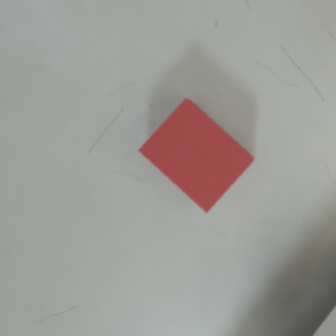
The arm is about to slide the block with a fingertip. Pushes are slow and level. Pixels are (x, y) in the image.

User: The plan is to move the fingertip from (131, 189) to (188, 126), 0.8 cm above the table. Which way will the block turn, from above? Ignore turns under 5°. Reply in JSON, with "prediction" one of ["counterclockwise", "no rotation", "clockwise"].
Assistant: {"prediction": "clockwise"}
